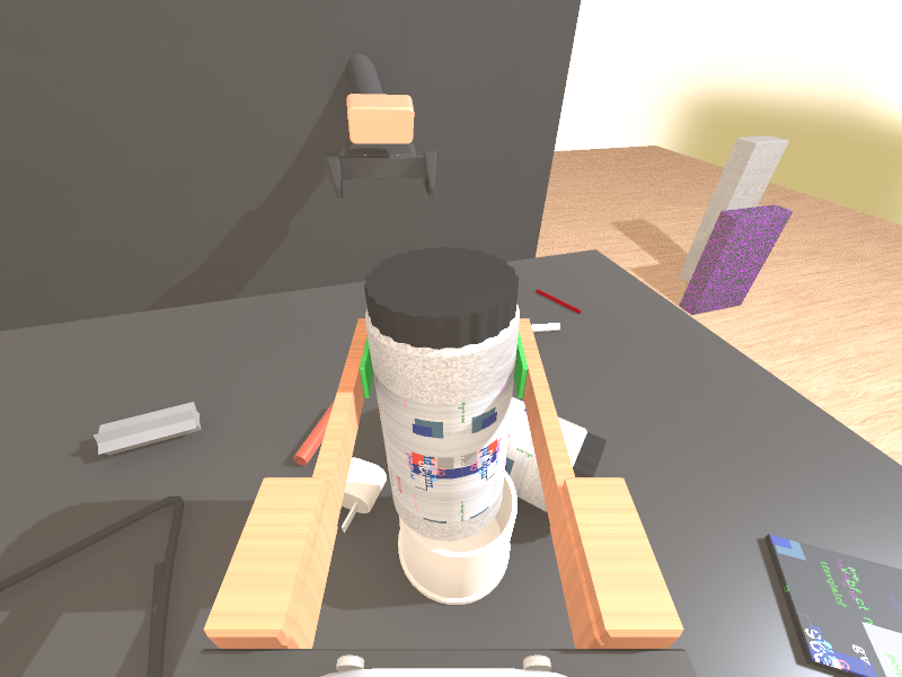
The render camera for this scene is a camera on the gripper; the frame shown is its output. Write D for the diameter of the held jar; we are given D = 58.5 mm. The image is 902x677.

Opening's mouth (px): [457, 495]
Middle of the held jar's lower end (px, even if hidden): [447, 489]
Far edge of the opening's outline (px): [460, 450]
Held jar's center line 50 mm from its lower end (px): [445, 424]
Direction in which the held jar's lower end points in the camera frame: [0.02, 0.82, 0.57]
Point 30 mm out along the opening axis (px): [460, 462]
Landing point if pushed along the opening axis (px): [447, 494]
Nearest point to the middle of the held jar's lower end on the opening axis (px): [458, 490]
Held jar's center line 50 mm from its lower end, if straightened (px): [451, 428]

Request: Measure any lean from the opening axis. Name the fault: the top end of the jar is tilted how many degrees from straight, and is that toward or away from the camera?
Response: 2 degrees away from the camera

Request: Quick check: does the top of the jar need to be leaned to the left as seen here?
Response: No.

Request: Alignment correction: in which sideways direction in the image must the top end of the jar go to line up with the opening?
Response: Right

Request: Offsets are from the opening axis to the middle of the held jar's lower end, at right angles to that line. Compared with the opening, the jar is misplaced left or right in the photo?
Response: Left

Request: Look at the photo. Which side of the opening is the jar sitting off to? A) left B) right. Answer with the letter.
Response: A
